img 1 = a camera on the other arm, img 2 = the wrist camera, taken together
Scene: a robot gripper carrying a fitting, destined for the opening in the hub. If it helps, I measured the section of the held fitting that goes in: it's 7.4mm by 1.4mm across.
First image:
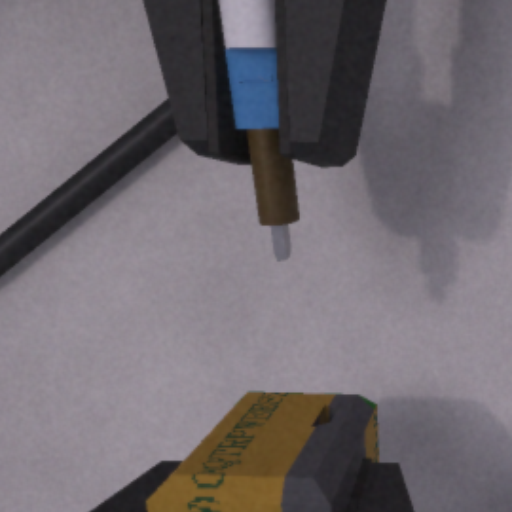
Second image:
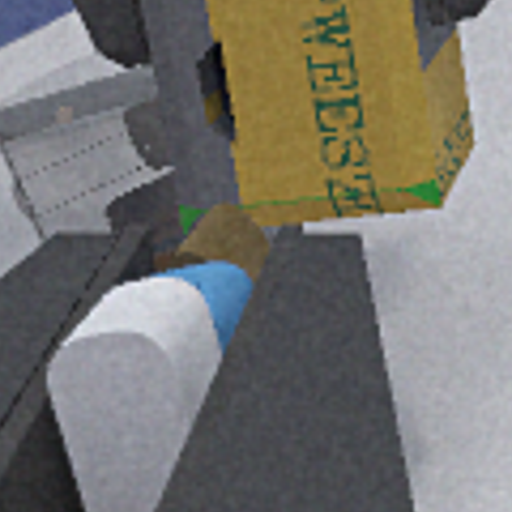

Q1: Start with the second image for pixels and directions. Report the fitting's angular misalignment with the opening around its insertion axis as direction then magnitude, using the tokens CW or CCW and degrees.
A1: CCW 5
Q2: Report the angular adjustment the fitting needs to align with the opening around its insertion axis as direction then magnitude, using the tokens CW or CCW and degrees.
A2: CW 5
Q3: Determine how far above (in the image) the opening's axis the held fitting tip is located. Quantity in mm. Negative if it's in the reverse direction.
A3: -8
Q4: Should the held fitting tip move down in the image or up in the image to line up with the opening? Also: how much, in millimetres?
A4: up, 8 mm
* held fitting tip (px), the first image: (284,257)
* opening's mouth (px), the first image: (326,415)
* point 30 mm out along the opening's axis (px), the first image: (312,198)
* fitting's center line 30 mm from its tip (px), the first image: (255,25)
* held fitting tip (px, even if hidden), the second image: (255,258)
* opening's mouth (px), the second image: (215,94)
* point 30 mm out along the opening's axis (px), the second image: (103,184)
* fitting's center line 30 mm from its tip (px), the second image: (160,404)
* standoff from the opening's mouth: 21 mm
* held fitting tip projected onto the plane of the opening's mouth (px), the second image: (312,187)
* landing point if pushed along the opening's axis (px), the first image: (295,395)
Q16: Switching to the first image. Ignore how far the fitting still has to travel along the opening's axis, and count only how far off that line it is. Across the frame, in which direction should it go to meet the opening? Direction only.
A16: right
